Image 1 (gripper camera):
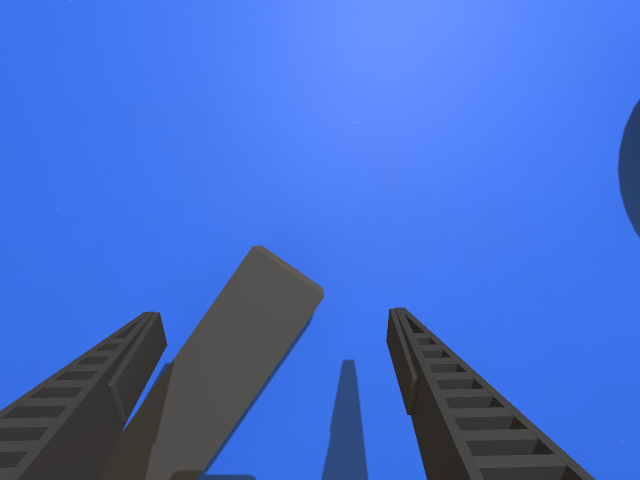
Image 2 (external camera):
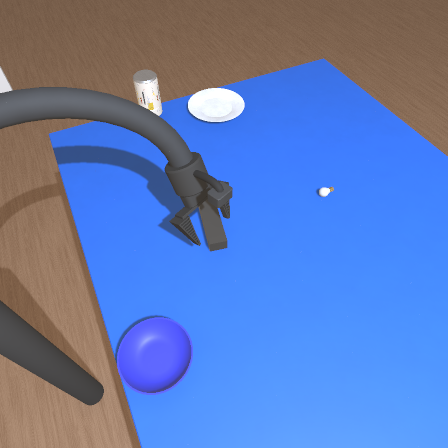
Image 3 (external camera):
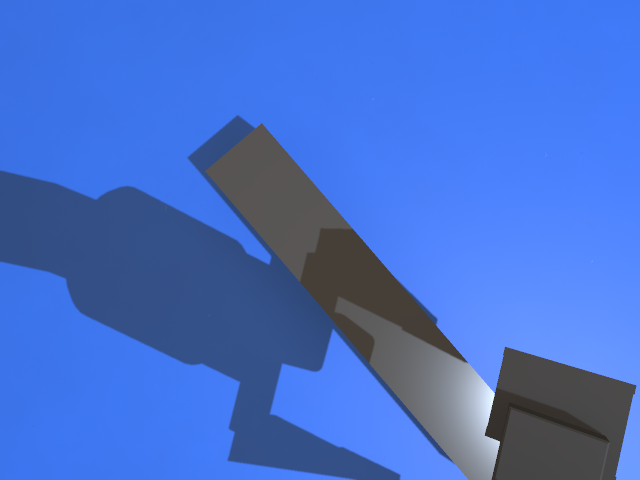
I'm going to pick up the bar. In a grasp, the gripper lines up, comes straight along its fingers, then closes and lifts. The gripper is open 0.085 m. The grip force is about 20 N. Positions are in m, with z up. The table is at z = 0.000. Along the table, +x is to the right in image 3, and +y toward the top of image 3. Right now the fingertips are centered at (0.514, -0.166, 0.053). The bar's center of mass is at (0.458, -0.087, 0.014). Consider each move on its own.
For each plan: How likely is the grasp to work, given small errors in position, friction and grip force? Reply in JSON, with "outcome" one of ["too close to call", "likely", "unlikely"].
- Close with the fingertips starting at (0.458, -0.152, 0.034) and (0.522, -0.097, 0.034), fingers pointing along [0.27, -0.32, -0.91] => {"outcome": "unlikely"}
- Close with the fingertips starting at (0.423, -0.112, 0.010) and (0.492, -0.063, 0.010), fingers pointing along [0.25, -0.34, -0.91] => {"outcome": "likely"}
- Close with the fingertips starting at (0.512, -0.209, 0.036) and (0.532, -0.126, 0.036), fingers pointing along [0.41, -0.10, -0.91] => {"outcome": "unlikely"}
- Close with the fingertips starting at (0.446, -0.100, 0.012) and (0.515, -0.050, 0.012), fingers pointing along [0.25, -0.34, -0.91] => {"outcome": "unlikely"}
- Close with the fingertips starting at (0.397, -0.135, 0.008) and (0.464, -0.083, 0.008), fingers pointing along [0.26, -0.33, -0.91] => {"outcome": "unlikely"}
